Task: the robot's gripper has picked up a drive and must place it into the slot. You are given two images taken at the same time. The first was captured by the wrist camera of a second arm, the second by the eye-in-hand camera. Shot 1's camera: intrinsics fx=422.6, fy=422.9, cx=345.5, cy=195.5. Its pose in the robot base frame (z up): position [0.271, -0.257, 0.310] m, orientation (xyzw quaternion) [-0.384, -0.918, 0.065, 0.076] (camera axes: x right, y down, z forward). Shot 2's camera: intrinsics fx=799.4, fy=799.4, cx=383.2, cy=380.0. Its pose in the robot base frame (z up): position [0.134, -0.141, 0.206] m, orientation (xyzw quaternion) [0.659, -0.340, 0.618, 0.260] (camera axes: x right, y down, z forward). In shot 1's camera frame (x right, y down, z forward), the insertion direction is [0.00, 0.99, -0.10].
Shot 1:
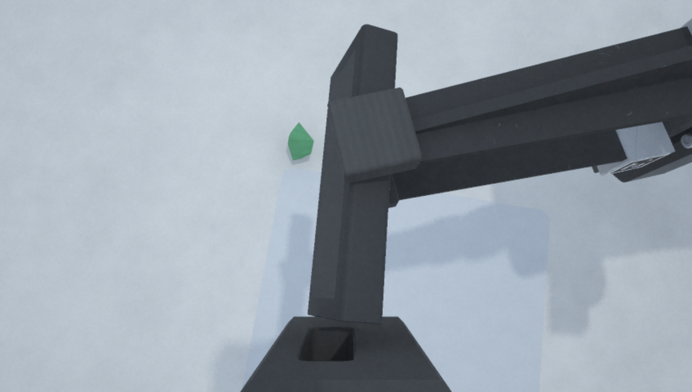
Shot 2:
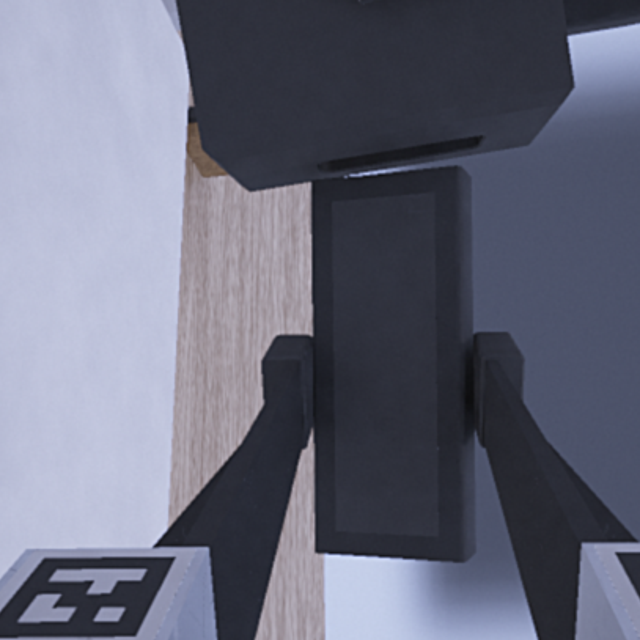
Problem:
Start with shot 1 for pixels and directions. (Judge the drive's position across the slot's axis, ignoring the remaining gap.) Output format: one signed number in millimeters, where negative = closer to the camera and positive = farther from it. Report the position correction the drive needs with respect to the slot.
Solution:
-3.1
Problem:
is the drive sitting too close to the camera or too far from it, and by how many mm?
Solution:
too far from the camera, 3.1 mm
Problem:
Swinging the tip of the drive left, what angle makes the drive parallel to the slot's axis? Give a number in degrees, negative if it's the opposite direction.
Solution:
-5
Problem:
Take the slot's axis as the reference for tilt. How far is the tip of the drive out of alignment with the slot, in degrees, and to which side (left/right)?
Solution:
5 degrees, left
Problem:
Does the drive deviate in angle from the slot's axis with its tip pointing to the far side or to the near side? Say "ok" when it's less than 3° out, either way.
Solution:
near side
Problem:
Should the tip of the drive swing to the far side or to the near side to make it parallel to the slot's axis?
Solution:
far side
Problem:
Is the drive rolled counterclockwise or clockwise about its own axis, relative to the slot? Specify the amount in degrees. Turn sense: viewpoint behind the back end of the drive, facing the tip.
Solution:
counterclockwise, 18°
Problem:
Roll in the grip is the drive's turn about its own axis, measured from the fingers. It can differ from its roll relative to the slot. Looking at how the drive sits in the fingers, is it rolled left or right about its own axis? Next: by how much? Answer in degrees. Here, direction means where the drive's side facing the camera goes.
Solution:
right, 18°
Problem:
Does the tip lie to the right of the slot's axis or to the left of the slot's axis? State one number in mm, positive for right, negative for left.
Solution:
+2.9
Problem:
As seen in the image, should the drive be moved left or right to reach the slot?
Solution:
Left
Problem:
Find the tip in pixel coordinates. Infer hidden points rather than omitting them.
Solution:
(340, 319)
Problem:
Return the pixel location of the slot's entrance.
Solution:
(329, 341)
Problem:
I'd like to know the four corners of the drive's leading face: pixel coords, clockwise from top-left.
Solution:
(306, 314), (340, 317), (384, 324), (339, 321)
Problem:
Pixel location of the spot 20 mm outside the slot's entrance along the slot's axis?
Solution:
(329, 262)
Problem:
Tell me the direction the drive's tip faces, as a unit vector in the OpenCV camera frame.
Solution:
[-0.08, 0.97, -0.25]
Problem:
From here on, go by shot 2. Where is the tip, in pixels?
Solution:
(390, 179)
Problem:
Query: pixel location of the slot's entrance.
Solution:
(401, 155)
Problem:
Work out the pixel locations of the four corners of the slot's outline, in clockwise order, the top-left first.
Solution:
(318, 162), (485, 134), (478, 148), (323, 174)
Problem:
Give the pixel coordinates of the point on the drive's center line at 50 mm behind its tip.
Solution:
(393, 417)
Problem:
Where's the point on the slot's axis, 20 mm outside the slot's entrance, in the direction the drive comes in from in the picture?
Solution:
(416, 249)
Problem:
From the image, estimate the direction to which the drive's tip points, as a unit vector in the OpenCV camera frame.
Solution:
[-0.01, -1.00, 0.00]
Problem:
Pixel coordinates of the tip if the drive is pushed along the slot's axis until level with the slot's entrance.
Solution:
(386, 155)
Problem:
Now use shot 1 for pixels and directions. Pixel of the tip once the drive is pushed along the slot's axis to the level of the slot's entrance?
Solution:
(340, 338)
